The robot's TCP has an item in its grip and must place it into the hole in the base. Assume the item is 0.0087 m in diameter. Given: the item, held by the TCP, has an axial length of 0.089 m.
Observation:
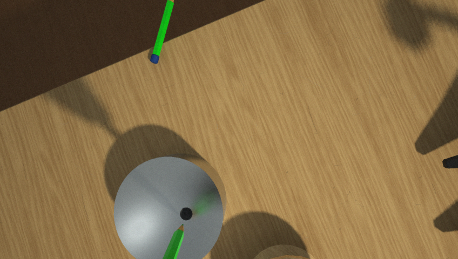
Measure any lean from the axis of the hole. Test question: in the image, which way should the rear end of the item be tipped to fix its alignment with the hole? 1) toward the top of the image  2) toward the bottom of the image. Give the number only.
1
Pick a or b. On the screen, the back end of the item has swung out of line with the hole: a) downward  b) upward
a
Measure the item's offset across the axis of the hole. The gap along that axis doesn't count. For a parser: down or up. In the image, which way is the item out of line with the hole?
down
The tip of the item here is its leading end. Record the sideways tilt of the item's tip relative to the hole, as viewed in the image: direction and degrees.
Left, 5°
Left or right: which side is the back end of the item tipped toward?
Right
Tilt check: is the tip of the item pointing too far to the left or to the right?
left
